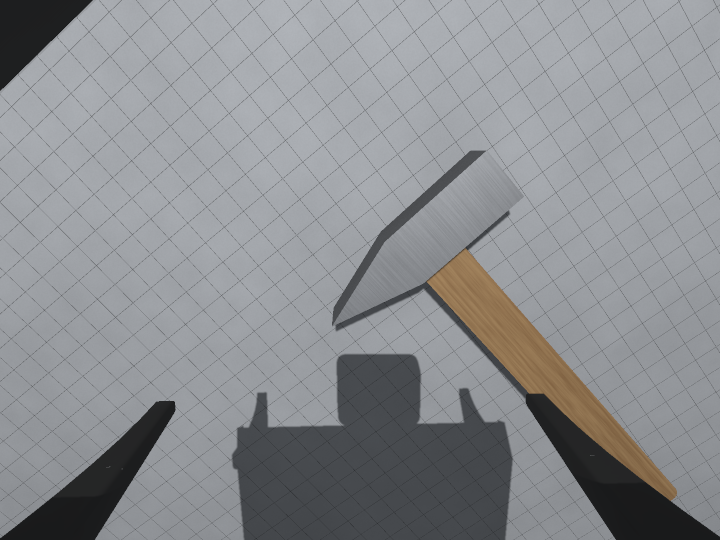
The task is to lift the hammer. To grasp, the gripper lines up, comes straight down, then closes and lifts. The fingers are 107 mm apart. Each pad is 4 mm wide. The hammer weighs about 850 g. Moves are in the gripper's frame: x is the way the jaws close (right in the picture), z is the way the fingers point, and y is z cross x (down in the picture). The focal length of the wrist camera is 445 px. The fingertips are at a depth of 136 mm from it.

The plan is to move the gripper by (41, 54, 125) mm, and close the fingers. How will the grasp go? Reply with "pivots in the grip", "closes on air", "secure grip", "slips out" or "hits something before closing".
hits something before closing

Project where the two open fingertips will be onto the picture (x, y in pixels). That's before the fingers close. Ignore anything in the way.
(330, 370) and (505, 366)

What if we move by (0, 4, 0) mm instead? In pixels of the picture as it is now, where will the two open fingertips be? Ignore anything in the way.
(176, 416) and (524, 408)

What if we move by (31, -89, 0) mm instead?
(257, 91) and (673, 89)

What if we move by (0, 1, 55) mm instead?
(224, 337) and (476, 332)

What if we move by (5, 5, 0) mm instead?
(192, 420) and (539, 412)

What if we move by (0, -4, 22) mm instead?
(198, 360) and (502, 355)

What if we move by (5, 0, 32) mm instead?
(220, 358) and (505, 352)
